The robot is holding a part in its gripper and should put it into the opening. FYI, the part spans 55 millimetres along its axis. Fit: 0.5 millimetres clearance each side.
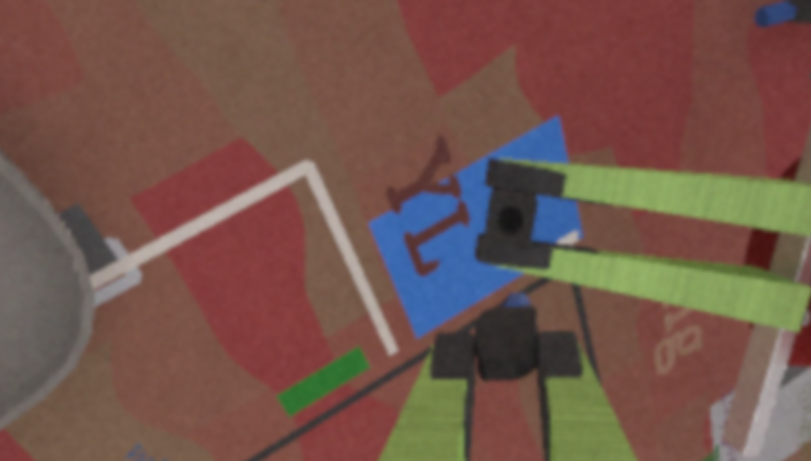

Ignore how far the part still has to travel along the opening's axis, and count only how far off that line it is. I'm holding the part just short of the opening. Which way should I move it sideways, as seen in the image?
Left.
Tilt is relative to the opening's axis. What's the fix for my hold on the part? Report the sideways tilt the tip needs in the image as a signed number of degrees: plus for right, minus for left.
-3°
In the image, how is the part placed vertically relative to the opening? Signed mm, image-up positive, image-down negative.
-16 mm
